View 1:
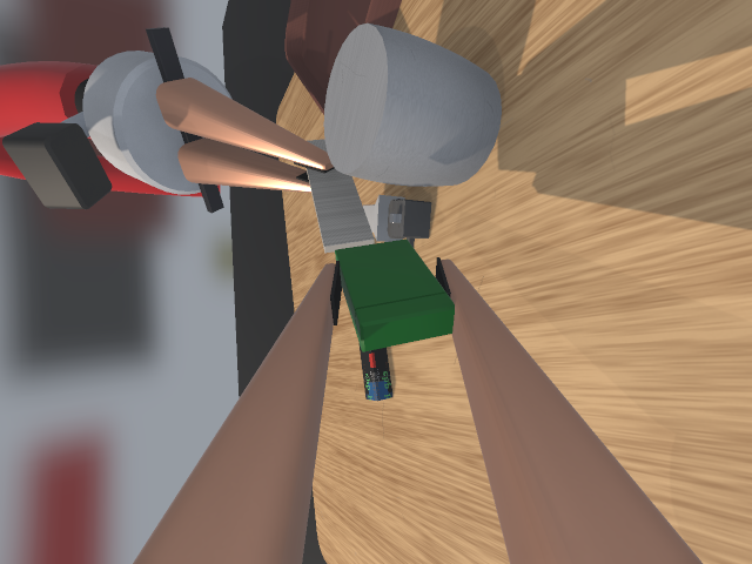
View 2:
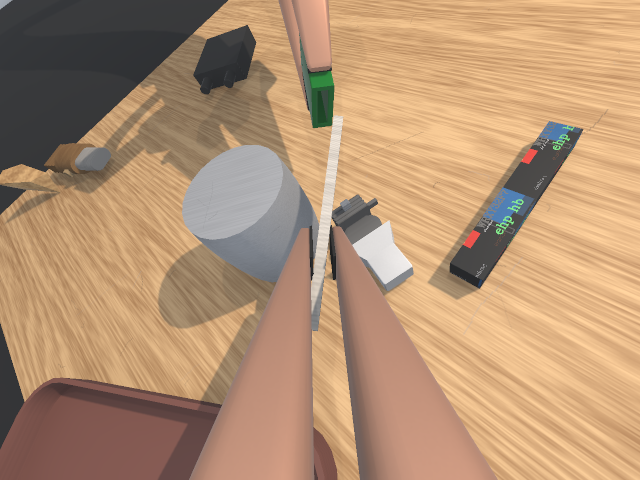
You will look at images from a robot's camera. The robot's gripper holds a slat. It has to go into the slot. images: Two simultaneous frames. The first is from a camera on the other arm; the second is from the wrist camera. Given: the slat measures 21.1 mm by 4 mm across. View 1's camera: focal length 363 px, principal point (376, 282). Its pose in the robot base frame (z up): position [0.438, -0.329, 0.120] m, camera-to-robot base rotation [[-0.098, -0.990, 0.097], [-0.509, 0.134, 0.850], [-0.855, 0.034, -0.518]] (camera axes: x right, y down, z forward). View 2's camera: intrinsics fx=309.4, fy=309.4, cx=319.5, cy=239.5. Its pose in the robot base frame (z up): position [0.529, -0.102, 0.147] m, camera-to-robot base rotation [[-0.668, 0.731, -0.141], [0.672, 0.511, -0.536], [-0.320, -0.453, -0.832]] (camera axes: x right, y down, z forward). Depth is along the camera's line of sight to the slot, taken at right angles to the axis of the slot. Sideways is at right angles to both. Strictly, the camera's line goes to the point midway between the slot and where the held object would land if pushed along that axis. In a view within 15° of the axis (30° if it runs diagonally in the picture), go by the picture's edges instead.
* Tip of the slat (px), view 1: (349, 246)
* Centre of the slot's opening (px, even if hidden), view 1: (372, 256)
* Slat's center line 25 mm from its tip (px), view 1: (339, 209)
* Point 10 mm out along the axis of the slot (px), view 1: (366, 244)
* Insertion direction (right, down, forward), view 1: [0.25, 0.53, -0.81]
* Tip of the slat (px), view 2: (337, 131)
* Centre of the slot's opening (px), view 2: (322, 108)
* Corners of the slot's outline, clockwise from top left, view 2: (317, 92), (328, 90), (327, 123), (317, 124)
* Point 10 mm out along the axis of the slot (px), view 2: (326, 125)
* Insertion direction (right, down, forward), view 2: [-0.16, -0.94, 0.30]
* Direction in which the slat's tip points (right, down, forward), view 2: [0.12, -0.95, 0.29]
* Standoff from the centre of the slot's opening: 17.9 mm
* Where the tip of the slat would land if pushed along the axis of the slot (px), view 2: (330, 99)
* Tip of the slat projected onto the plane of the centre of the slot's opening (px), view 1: (358, 267)

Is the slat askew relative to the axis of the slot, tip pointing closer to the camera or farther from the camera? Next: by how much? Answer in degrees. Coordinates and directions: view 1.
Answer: 15 degrees farther

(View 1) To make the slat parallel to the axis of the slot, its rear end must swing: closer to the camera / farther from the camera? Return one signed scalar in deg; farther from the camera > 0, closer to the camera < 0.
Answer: +15

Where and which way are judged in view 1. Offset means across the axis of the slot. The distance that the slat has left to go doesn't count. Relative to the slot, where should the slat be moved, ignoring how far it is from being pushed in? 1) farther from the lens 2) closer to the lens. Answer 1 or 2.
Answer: 2

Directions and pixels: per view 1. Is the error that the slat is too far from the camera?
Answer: Yes

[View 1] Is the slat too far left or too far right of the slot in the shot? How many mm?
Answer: Left, 6.4 mm

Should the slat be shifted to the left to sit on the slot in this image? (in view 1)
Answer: No

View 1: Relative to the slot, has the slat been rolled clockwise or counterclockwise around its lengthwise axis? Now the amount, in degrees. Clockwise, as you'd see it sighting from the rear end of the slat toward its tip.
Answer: 0 degrees

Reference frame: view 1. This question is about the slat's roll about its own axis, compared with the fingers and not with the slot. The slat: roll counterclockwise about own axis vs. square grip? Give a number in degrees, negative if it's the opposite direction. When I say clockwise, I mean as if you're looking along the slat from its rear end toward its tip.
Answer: 0
